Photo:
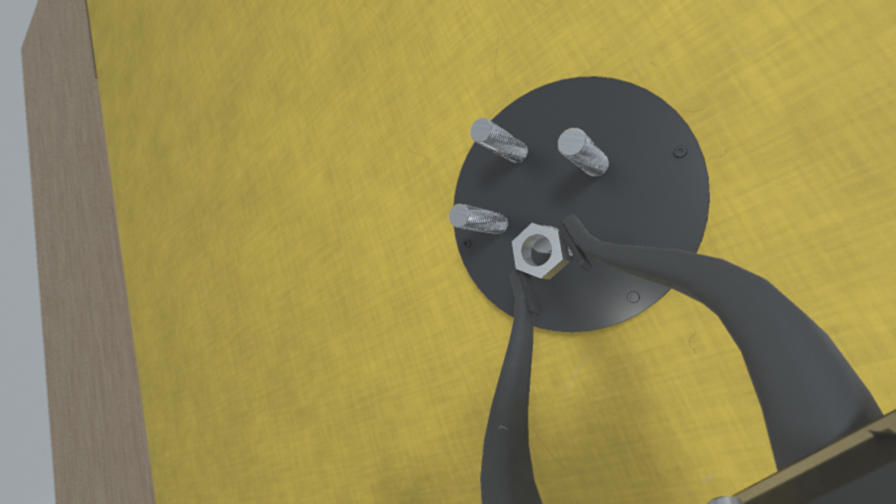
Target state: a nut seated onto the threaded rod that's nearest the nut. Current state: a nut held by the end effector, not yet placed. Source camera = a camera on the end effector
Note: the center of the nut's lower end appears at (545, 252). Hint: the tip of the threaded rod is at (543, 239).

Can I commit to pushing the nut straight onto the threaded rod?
Not yet. Swing the nut's rear end 4° down in the image, pivoting on its leading end. Shift the nut 5.5 mm up in the image and 3.2 mm away from the camera. Then guide it straight on.
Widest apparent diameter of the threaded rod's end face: 27 px
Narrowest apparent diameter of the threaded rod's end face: 26 px
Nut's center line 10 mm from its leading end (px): (536, 250)
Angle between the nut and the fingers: 47°
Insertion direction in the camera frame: [0.55, 0.03, 0.84]
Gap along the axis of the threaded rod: 3.7 mm
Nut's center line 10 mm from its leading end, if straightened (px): (536, 251)
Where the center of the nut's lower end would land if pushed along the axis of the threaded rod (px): (548, 253)
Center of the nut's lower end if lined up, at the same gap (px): (540, 238)
